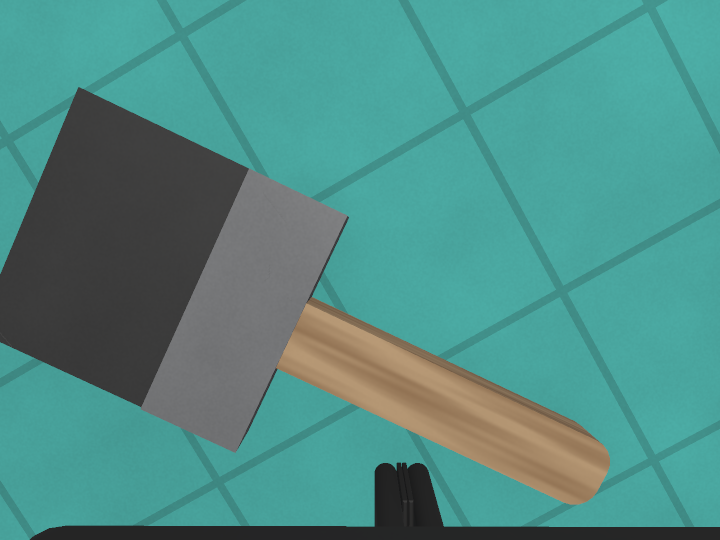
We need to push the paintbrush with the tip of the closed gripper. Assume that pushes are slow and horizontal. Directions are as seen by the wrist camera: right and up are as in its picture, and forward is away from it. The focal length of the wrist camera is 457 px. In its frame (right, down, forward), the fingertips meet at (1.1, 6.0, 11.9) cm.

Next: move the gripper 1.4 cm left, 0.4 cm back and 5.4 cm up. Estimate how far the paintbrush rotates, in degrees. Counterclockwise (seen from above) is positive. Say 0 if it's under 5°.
28
